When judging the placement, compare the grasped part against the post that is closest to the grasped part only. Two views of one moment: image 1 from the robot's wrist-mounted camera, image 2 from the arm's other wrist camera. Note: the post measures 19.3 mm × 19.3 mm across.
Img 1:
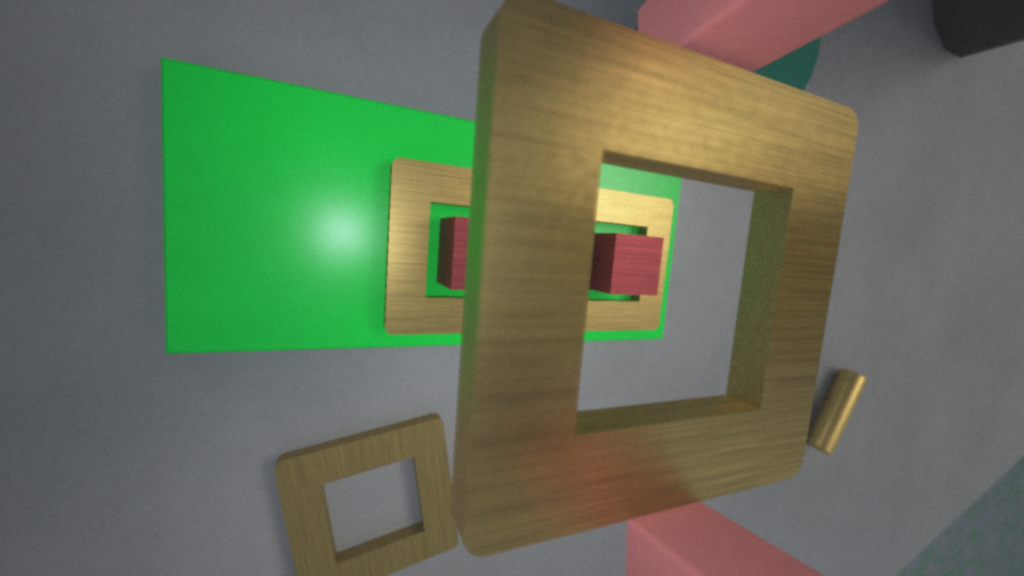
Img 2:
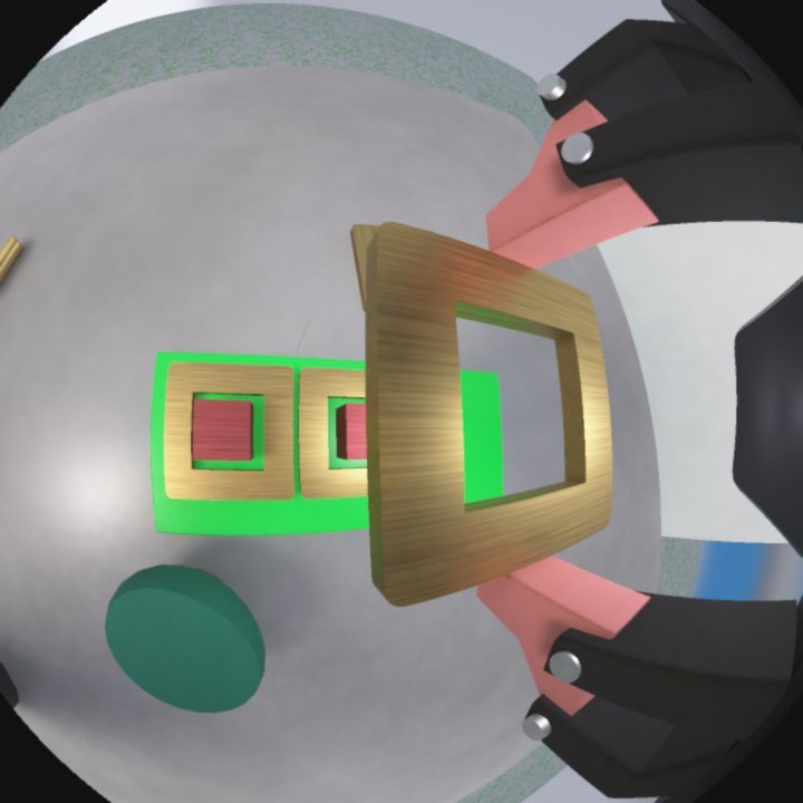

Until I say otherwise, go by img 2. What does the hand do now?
It's lined up and straight, so guide it straight on.
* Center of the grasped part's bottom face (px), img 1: (660, 293)
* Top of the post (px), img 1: (487, 255)
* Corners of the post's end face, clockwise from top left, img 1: (455, 216), (522, 223), (517, 291), (450, 289)
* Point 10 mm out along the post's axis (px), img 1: (501, 257)
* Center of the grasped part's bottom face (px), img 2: (512, 408)
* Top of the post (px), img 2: (373, 431)
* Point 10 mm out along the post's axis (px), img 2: (384, 430)
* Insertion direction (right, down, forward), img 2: [-0.41, 0.13, 0.90]
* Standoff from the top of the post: 65.3 mm
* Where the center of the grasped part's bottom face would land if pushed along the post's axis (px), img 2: (376, 428)
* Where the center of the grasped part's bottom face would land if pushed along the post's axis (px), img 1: (483, 259)
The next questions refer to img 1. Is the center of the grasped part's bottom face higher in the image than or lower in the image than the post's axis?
Lower
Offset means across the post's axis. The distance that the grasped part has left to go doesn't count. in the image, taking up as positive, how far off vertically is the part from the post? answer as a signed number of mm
-1.1 mm
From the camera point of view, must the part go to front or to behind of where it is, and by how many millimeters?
To behind, 1.0 mm
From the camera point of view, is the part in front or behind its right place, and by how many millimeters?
In front, 1.0 mm
